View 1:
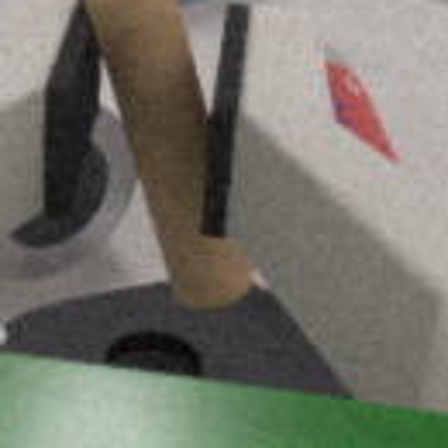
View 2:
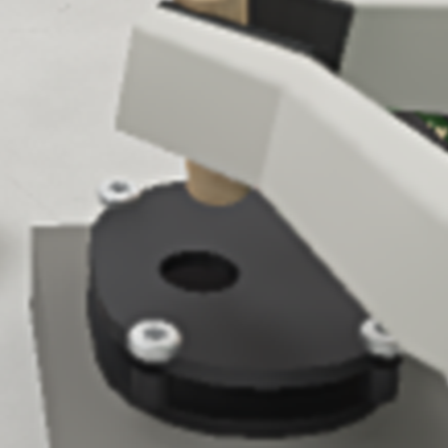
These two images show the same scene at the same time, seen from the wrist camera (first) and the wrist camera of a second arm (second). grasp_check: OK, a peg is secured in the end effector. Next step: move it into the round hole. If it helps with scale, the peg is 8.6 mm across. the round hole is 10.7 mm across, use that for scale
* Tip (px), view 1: [215, 292]
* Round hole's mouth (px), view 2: [199, 271]
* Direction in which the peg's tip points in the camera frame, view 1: [0.26, 0.90, 0.34]
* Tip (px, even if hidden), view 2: [220, 186]
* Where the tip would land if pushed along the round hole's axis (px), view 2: [214, 250]
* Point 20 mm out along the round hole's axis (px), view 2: [209, 134]
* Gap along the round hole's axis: 9.8 mm
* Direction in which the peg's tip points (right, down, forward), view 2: [0.12, 0.68, 0.73]
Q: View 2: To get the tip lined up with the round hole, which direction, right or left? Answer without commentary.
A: Left
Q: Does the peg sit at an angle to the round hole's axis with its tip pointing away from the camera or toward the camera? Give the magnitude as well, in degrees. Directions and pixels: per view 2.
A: 18° away
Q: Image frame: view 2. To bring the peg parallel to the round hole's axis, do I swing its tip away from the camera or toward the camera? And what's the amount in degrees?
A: 18° toward
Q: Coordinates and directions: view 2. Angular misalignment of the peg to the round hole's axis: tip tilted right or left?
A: Right
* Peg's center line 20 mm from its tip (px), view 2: [213, 73]
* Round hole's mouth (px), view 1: [153, 361]
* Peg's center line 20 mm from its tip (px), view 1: [167, 125]
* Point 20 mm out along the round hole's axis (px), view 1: [166, 201]
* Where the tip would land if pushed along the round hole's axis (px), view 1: [207, 368]
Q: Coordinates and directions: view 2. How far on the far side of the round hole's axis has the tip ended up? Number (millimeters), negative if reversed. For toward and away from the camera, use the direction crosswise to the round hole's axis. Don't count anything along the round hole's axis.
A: 5.6
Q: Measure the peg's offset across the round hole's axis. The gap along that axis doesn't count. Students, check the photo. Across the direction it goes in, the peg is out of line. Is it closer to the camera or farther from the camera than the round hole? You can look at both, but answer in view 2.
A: Farther
